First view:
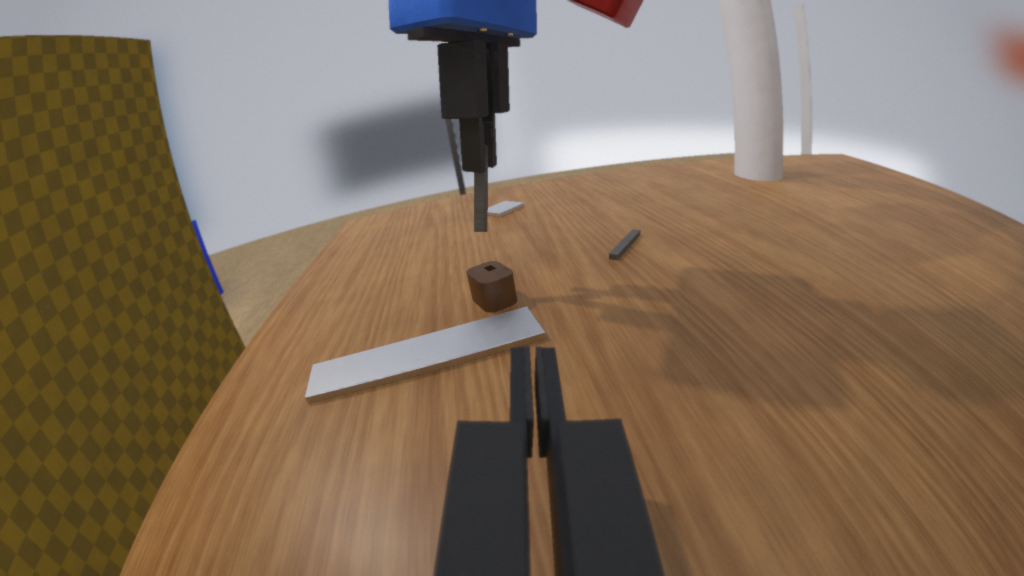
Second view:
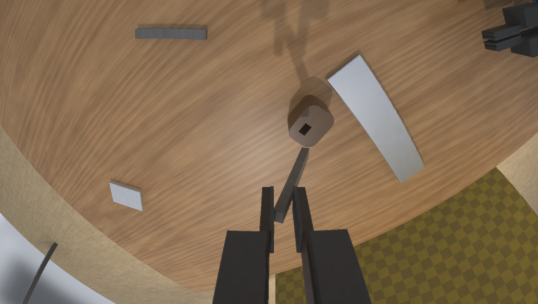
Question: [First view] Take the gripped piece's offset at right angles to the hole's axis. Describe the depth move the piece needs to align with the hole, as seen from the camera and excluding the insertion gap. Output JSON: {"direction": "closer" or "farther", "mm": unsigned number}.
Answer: {"direction": "closer", "mm": 4.1}
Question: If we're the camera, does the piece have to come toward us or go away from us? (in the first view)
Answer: toward us
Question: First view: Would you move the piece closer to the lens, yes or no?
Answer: Yes
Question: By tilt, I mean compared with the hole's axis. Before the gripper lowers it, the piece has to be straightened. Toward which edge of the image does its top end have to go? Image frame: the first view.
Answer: Left
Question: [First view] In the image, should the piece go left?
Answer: No
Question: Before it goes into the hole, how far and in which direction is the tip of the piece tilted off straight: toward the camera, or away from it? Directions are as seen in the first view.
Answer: 15° toward the camera
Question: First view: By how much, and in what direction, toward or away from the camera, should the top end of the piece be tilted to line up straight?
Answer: 15° toward the camera
